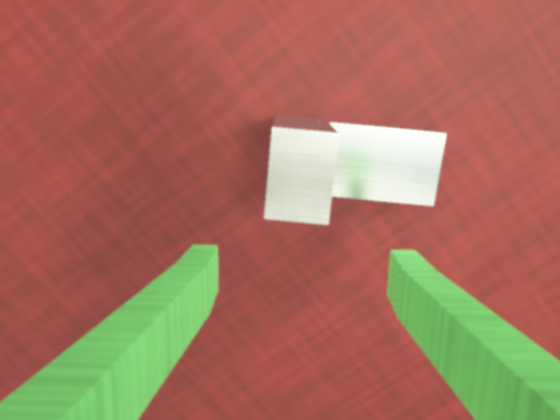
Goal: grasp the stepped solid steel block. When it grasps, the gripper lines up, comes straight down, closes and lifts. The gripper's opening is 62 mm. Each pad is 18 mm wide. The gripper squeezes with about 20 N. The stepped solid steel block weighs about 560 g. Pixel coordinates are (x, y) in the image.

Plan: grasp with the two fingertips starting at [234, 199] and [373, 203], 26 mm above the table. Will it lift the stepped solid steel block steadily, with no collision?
Yes.
